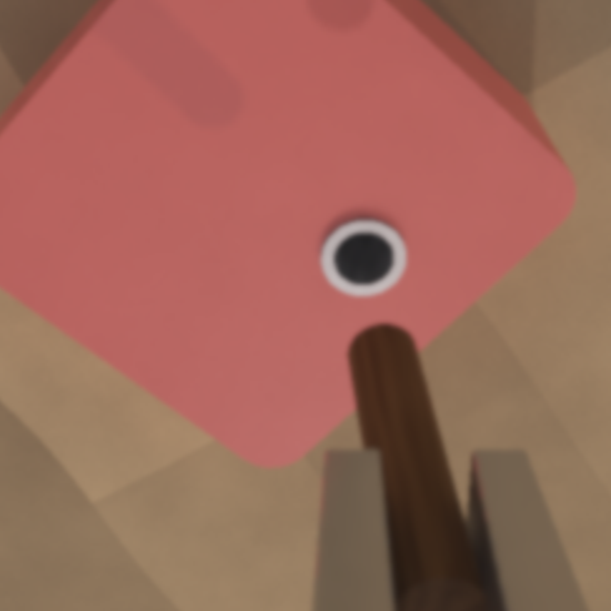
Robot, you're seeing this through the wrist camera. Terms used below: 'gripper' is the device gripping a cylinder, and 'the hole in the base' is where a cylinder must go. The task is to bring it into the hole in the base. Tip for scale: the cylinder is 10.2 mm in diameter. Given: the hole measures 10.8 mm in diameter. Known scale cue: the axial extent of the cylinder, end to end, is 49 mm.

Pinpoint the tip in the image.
(382, 353)
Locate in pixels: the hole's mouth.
(364, 258)
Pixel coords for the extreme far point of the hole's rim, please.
(368, 285)
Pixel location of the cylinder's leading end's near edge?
(377, 323)
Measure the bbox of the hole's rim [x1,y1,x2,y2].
[333, 231, 394, 285]
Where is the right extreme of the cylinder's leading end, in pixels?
(416, 347)
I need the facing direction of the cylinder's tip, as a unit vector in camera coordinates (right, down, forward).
[-0.06, -0.43, 0.90]
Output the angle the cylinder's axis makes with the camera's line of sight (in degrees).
34
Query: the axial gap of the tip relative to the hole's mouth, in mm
35.4
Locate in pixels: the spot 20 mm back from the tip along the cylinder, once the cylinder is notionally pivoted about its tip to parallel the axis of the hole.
(396, 439)
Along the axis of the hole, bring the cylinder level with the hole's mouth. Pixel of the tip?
(364, 241)
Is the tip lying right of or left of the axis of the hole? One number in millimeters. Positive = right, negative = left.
0.5
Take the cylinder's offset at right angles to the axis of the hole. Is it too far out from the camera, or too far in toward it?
Too far in toward the camera, 3.4 mm.
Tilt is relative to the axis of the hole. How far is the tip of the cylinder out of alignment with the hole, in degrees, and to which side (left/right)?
2 degrees, left
